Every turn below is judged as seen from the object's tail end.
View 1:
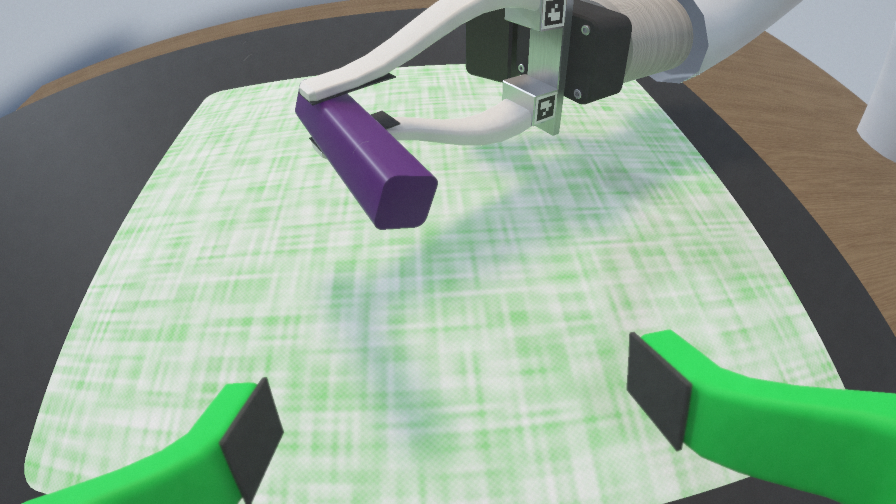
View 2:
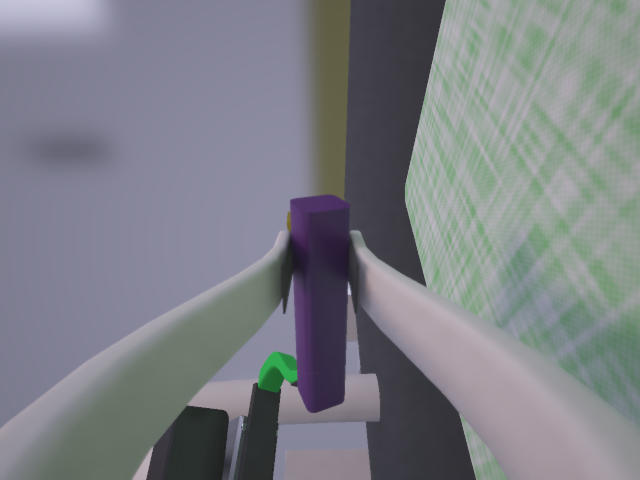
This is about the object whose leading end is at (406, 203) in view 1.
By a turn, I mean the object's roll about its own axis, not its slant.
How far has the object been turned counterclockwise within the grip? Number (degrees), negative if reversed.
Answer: +22.3

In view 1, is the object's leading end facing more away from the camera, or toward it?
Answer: Toward

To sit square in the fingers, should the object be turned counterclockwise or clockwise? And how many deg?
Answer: Clockwise, 22.3°
